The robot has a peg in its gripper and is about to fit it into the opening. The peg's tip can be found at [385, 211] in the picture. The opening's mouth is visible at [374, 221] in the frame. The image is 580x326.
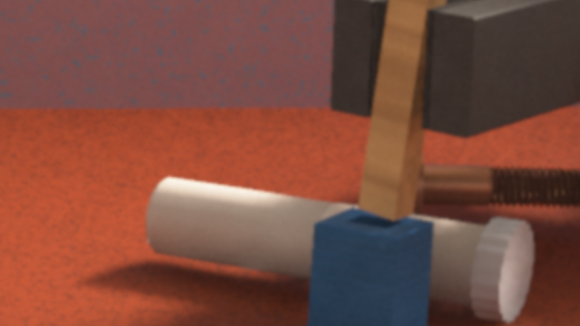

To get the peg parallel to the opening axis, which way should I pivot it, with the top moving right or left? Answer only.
left

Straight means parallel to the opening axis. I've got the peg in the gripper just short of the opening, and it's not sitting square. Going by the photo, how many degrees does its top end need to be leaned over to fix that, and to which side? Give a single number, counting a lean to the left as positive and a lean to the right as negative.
5°

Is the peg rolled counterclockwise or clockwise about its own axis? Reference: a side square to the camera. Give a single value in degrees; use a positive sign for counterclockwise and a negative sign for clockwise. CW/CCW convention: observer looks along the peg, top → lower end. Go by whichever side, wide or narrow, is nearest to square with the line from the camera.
-33

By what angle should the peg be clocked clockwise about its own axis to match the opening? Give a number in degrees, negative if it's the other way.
-9

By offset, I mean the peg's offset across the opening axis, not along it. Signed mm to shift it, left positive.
2.0 mm

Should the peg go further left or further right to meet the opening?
left

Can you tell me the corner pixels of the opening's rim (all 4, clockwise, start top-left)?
[346, 221], [361, 214], [402, 221], [387, 228]

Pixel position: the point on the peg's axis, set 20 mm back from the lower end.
[399, 115]

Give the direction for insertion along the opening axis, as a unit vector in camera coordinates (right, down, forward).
[-0.02, 0.95, 0.32]

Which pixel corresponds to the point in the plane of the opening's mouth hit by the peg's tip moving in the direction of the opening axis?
[384, 220]
